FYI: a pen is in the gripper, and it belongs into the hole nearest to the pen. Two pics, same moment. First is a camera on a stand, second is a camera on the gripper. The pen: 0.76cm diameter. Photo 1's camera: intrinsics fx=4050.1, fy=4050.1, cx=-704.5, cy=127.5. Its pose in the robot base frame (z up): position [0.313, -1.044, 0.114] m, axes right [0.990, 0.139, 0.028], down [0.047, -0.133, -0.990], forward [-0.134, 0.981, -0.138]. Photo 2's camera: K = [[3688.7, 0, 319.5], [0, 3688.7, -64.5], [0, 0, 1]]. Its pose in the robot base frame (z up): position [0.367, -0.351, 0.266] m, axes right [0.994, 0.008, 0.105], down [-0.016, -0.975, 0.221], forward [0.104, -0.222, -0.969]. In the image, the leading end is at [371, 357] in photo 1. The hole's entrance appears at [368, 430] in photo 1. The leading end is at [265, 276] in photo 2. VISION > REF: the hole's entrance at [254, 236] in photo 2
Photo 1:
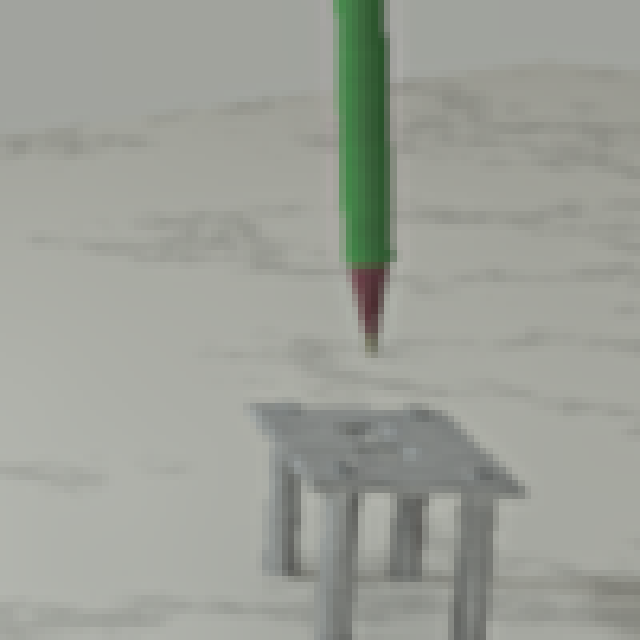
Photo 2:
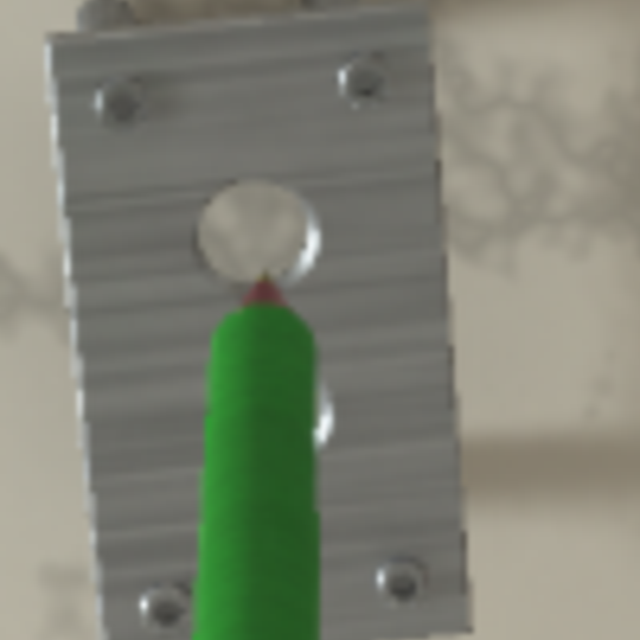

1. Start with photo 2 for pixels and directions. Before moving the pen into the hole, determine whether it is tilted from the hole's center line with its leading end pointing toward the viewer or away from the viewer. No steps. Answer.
Toward
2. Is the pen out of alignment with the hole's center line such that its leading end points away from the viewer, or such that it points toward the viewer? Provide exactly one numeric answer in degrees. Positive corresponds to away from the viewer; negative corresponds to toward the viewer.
-1.7
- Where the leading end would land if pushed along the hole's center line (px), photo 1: [367, 429]
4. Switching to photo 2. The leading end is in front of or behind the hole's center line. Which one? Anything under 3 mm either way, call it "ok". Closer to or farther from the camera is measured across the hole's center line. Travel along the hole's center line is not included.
ok
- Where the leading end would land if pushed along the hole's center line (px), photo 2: [252, 233]
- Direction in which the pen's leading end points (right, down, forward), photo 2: [-0.01, -0.28, 0.96]
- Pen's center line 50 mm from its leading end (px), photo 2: [258, 572]
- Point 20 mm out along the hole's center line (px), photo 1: [377, 297]
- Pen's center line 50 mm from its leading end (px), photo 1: [361, 25]
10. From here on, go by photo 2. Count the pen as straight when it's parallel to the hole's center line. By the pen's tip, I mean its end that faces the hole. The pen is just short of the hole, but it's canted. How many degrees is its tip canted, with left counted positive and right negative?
-6.4°
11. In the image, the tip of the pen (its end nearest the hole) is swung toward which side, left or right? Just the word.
right
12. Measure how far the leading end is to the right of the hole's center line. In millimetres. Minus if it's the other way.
-0.1
